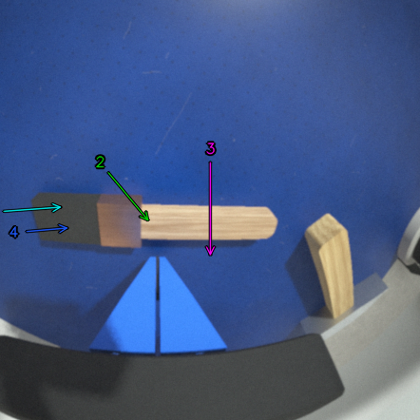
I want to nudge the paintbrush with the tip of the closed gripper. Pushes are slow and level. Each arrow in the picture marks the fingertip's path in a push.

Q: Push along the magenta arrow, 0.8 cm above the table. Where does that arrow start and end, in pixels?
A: From (210, 162) to (210, 254)

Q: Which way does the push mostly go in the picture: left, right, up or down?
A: down

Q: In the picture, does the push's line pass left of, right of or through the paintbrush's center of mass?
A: Right of it

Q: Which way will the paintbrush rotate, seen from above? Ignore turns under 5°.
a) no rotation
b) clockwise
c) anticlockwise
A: b
